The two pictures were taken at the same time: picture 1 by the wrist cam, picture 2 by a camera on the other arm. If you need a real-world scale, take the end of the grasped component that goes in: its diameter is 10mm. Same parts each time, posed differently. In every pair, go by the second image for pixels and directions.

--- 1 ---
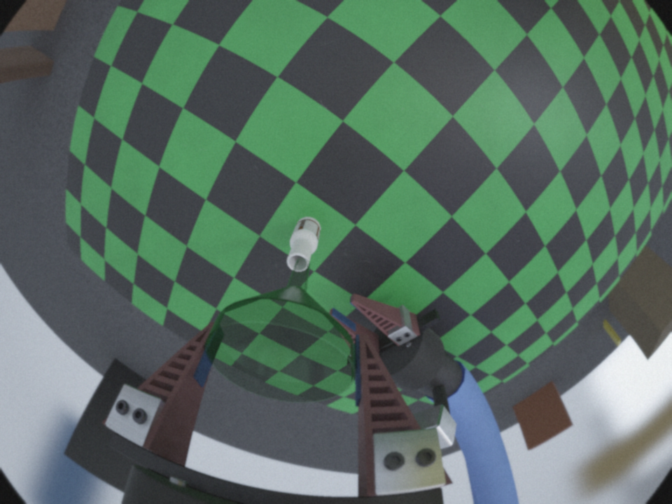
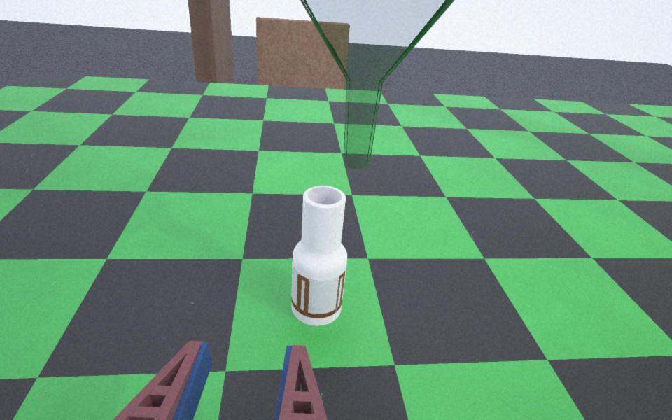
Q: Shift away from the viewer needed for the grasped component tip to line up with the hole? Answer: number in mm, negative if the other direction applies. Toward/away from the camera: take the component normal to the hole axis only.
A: -1.5
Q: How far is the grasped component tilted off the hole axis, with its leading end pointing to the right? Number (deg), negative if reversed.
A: 1
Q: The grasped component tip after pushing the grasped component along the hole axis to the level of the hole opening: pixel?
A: (352, 195)
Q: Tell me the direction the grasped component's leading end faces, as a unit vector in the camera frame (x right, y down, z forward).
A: [-0.06, 0.83, 0.56]
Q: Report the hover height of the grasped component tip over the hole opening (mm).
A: 11.8 mm

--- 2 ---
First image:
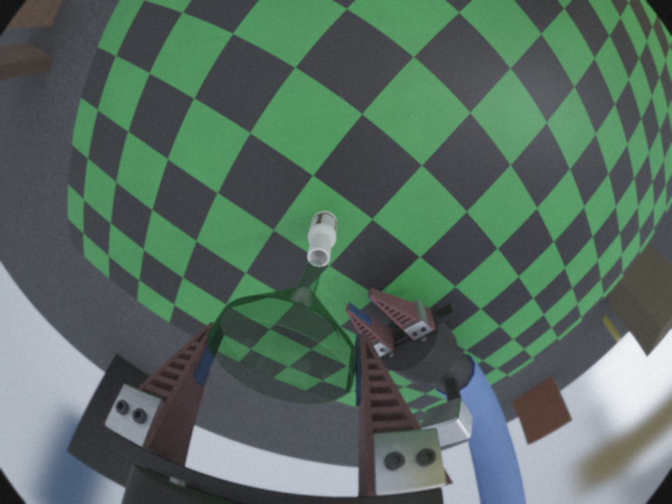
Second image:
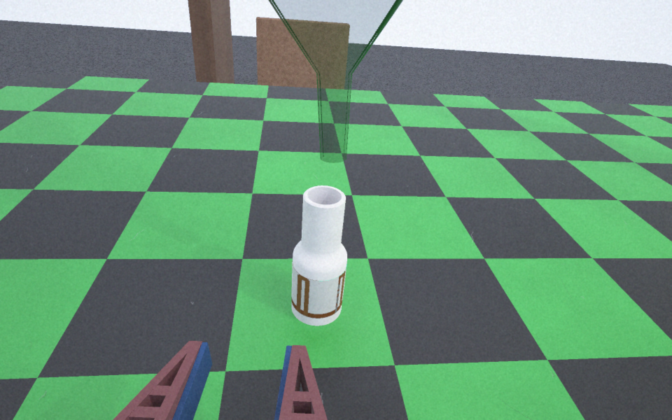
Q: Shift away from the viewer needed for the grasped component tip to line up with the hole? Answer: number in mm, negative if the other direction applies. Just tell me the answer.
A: -2.3
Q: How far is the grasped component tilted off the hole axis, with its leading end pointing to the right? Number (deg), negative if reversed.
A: 4
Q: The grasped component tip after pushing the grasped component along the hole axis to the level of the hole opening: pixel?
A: (330, 192)
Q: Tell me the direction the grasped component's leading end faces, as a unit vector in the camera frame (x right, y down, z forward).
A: [-0.01, 0.89, 0.46]
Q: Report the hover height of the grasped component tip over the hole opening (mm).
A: 12.2 mm

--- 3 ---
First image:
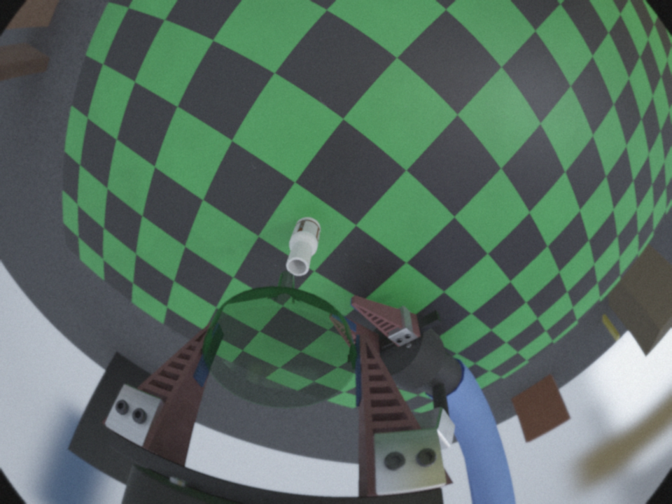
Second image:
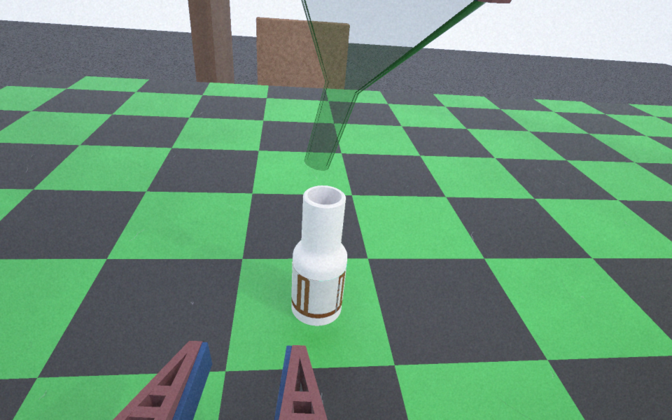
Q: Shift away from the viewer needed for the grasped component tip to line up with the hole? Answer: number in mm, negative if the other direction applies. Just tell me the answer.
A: -3.1
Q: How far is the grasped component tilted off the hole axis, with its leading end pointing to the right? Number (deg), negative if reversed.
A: -14
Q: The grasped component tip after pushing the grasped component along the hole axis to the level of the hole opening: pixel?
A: (315, 190)
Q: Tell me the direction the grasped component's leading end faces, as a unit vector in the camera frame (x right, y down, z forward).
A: [-0.31, 0.80, 0.51]
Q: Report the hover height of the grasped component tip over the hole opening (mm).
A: 9.4 mm

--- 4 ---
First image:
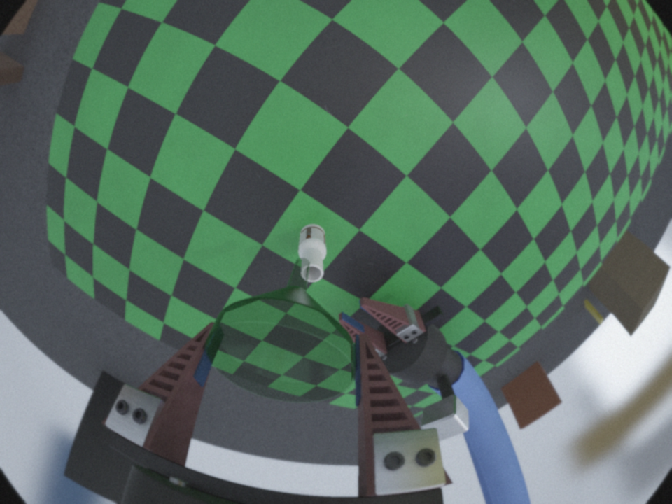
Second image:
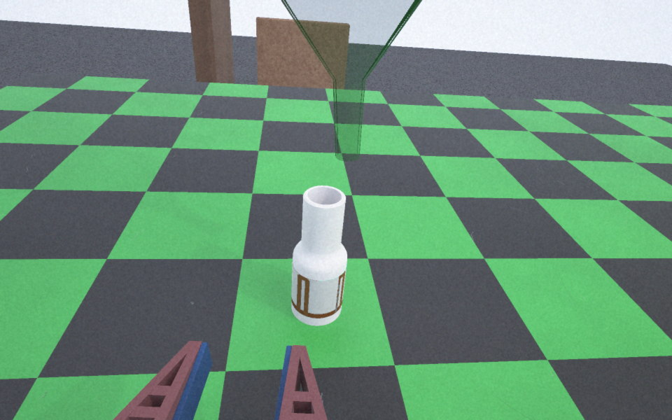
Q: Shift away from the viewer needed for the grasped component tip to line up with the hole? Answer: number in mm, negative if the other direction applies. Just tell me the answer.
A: -12.7
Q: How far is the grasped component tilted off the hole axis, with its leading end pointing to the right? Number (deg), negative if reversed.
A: 4
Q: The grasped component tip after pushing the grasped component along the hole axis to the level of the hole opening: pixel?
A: (345, 178)
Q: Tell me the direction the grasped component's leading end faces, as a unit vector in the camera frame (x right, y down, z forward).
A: [-0.01, 0.88, 0.47]
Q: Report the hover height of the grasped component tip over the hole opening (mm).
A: 8.2 mm

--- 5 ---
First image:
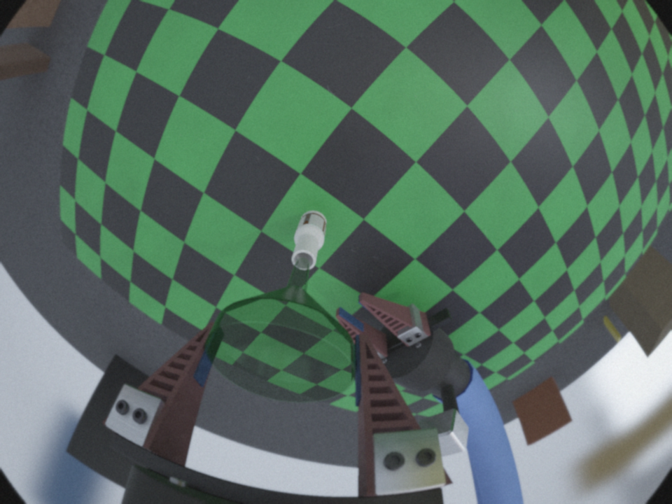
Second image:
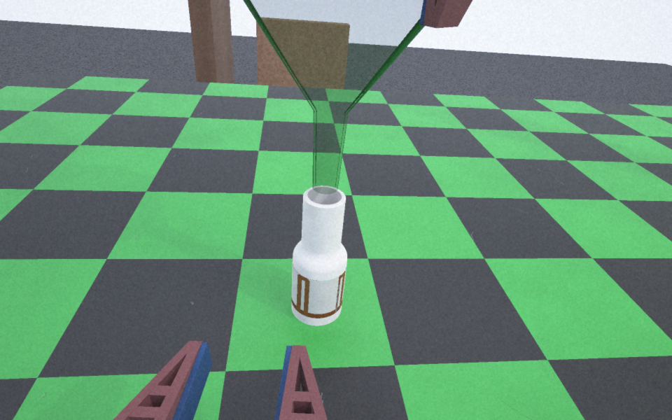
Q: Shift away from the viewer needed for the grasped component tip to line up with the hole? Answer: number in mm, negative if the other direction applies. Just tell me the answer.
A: 0.0
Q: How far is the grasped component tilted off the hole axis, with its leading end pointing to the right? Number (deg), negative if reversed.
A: 0
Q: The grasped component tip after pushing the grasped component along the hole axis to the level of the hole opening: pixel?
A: (324, 195)
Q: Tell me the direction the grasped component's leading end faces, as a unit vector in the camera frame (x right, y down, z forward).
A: [-0.08, 0.84, 0.54]
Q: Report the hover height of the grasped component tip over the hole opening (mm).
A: 2.9 mm

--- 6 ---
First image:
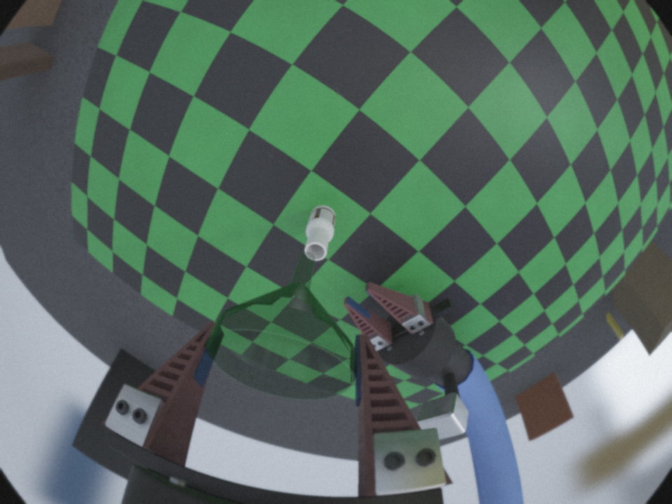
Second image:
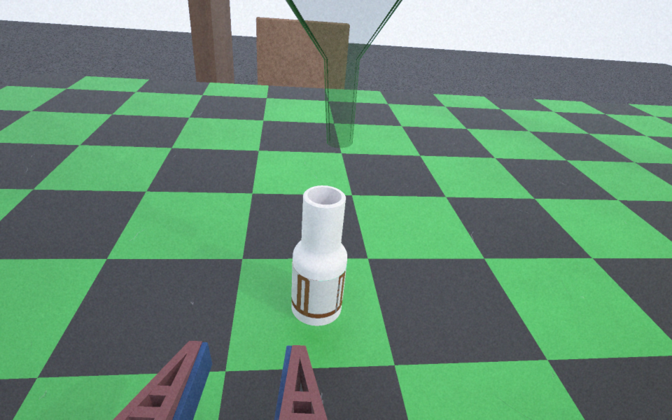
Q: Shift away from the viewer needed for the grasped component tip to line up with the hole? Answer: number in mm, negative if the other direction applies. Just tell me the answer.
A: -6.2
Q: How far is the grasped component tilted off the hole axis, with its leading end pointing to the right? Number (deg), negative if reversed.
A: 4
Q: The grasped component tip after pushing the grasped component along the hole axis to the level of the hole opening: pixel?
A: (335, 186)
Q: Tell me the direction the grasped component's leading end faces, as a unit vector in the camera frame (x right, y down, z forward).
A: [-0.02, 0.83, 0.55]
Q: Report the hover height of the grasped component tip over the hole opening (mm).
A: 15.9 mm
